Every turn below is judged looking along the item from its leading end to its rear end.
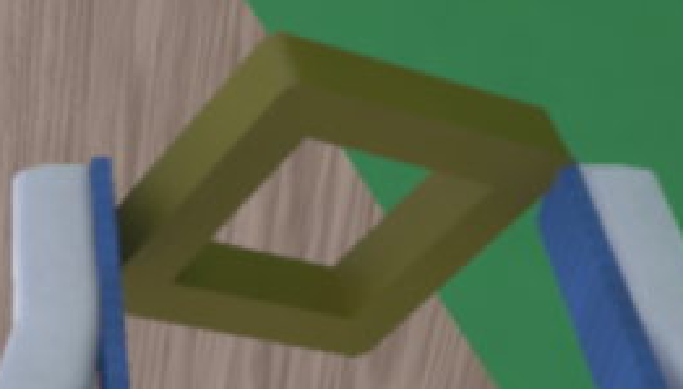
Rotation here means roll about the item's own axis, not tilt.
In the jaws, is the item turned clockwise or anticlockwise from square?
anticlockwise
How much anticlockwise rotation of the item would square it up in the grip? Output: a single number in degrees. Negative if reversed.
-28
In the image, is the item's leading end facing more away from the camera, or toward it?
away
